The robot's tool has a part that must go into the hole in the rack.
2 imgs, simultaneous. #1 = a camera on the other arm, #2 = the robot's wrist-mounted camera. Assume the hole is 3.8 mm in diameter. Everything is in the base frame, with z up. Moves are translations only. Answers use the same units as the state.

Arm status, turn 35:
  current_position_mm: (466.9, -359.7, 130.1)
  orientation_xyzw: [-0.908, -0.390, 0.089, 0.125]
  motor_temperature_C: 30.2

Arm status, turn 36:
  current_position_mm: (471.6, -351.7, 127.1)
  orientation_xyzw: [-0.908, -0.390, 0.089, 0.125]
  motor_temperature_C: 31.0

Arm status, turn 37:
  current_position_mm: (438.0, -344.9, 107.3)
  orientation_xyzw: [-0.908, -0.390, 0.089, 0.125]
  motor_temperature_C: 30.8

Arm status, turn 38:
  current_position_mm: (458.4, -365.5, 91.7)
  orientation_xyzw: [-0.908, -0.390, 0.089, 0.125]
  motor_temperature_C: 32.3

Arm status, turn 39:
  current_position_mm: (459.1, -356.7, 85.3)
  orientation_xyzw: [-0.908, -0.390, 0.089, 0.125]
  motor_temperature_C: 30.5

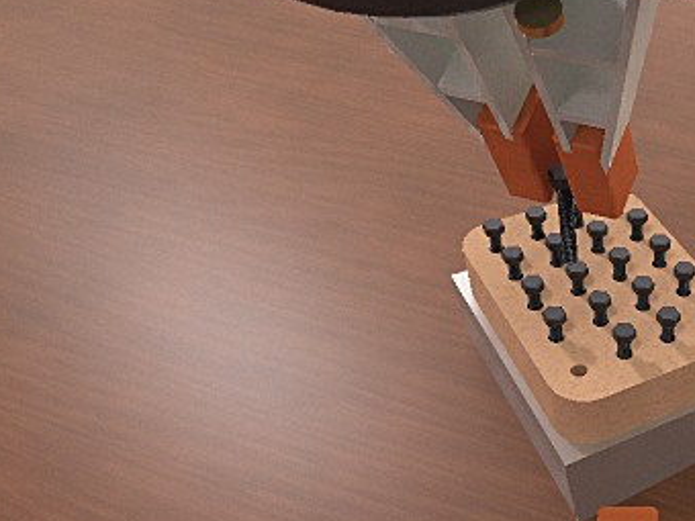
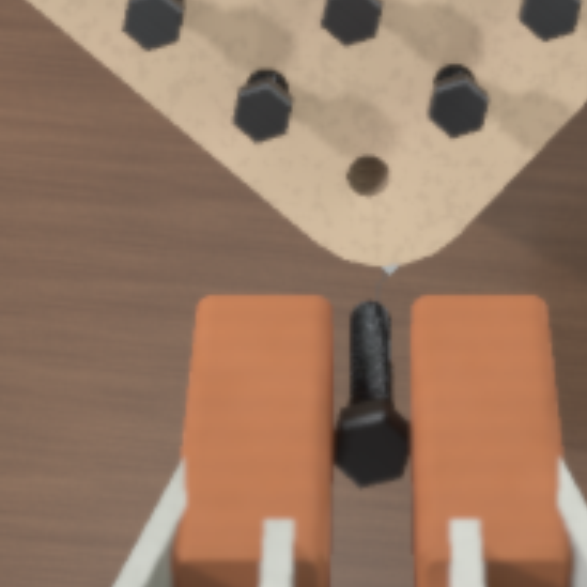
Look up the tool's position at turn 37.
(438.0, -344.9, 107.3)
